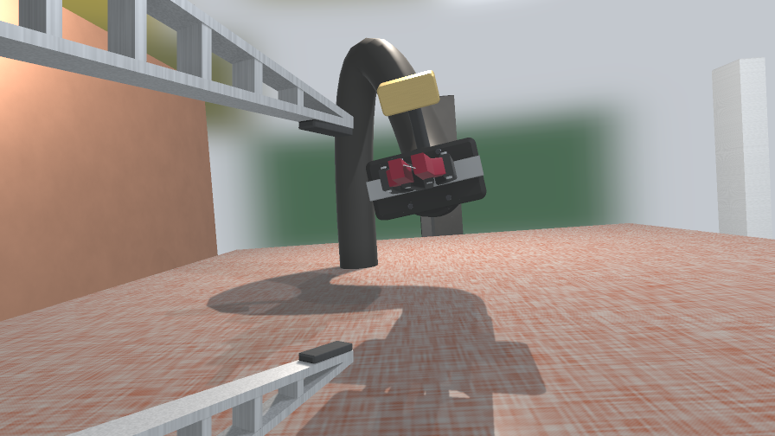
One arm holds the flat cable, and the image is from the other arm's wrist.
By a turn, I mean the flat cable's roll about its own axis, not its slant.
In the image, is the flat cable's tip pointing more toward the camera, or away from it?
Toward

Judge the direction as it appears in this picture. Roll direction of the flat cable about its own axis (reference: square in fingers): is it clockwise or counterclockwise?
Clockwise

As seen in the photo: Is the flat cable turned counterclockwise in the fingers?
No
